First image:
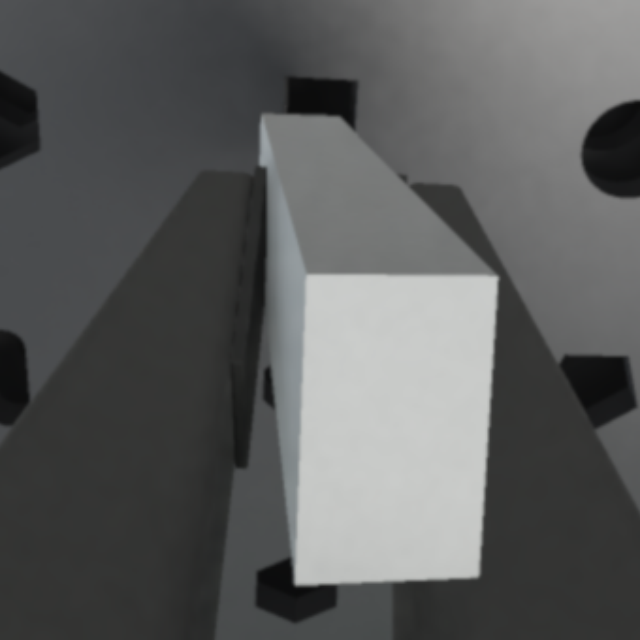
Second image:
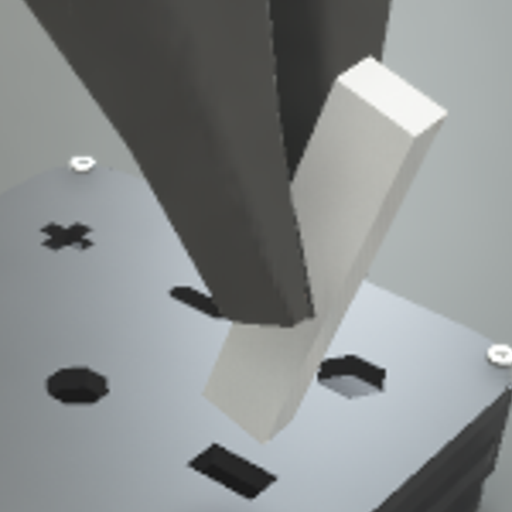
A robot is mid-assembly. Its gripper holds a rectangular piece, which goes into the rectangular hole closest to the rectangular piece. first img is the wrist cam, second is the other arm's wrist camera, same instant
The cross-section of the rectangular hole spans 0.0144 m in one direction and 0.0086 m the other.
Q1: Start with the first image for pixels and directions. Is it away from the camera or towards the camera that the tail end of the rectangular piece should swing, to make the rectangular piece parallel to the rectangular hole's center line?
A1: Away
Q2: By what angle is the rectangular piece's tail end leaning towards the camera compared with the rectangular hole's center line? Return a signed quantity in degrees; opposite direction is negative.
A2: 16
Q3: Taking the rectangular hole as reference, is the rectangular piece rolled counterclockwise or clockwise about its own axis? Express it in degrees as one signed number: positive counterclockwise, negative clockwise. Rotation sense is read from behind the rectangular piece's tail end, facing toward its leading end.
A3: 0
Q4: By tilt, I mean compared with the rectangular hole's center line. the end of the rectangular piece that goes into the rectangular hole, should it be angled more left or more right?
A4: right
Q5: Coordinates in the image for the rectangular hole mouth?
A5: (319, 134)
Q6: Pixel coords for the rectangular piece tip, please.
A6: (298, 179)
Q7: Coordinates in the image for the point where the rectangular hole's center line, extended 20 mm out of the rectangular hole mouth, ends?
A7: (317, 209)
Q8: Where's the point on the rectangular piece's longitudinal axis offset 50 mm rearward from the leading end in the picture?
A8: (344, 299)
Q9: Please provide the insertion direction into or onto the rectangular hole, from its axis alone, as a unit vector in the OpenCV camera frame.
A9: [-0.08, -0.43, 0.90]
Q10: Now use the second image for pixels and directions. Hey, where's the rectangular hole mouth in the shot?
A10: (232, 471)
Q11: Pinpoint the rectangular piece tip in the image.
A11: (246, 408)
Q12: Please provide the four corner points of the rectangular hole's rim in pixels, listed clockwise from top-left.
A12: (185, 464), (214, 442), (279, 477), (250, 501)
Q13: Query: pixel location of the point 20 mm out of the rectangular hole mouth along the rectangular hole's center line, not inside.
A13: (243, 381)
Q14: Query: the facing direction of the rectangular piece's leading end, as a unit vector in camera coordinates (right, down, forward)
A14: [-0.21, 0.61, 0.76]
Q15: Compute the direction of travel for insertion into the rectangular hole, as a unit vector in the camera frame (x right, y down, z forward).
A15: [-0.05, 0.79, 0.61]
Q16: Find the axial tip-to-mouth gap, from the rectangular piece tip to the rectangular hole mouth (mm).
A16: 13.0 mm
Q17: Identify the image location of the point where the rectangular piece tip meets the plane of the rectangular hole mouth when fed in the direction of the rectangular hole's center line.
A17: (239, 465)
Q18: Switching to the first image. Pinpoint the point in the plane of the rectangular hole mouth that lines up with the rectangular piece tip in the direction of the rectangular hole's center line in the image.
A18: (300, 133)
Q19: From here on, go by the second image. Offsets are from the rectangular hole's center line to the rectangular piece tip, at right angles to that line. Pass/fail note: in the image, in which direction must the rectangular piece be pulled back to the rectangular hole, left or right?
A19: Left
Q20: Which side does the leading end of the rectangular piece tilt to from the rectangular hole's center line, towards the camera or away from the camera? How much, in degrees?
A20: Away, 12°
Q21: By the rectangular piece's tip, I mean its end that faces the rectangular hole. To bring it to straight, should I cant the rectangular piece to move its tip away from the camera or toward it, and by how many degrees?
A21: Tip toward the camera, 12°
